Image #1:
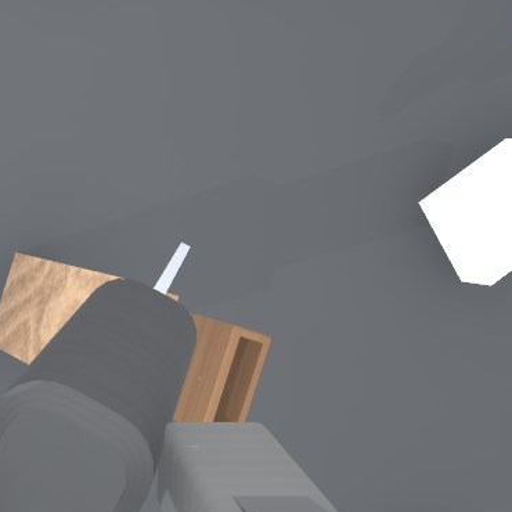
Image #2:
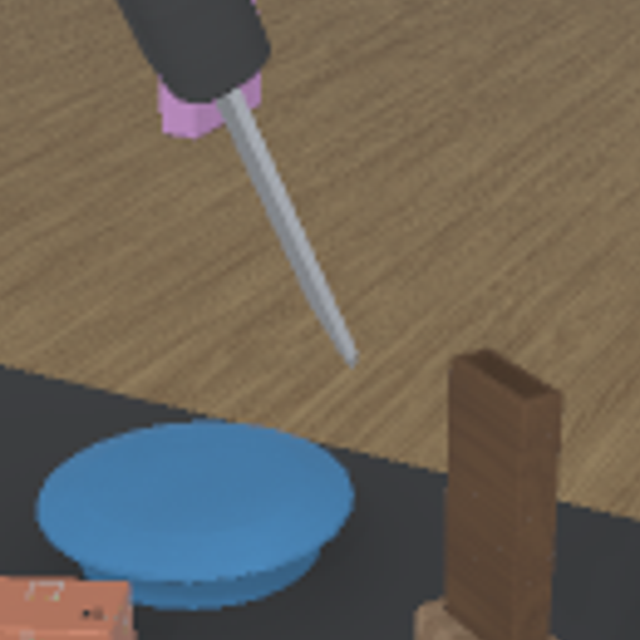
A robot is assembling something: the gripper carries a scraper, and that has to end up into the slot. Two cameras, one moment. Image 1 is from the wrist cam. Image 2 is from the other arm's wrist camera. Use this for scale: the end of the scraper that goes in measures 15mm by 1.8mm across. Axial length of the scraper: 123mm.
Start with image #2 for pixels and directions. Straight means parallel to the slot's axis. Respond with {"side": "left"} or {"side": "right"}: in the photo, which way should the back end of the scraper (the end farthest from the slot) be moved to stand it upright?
{"side": "right"}

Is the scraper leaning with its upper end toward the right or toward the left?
Its upper end is leaning toward the left.

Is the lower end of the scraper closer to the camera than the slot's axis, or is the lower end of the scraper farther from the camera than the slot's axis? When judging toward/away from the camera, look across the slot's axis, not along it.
Farther

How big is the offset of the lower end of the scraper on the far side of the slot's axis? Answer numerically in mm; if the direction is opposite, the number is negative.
1.7

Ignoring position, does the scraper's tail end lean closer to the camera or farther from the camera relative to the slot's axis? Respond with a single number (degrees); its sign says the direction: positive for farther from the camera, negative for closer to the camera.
-26

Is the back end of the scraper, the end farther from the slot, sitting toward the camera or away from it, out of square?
Toward the camera

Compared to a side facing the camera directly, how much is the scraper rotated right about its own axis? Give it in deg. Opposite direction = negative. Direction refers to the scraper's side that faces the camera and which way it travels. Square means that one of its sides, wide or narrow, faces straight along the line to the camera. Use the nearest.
8

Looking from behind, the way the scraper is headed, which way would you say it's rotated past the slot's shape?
Clockwise.

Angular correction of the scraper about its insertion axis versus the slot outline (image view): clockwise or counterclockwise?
counterclockwise

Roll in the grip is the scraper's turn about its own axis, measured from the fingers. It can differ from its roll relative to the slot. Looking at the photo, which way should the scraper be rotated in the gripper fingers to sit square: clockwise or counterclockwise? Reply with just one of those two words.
counterclockwise

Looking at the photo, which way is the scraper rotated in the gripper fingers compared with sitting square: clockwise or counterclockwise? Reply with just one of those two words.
clockwise

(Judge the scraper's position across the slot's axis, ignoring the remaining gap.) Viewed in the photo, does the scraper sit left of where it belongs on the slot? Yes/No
Yes

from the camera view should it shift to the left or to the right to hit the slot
to the right
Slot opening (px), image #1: (237,385)
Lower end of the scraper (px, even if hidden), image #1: (169,274)
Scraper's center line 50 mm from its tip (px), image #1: (138,329)
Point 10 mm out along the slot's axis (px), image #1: (263,395)
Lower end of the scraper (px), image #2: (346,358)
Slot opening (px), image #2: (505,374)
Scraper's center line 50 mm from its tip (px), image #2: (249,143)
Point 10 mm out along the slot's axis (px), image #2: (507,318)
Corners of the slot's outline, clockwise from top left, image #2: (462,358), (486,351), (550,391), (525,398)
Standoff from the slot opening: 1.9 mm
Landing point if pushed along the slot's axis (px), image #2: (346,368)
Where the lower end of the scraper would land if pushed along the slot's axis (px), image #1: (165,273)

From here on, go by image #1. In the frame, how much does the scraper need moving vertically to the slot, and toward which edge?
16.4 mm, toward the bottom edge
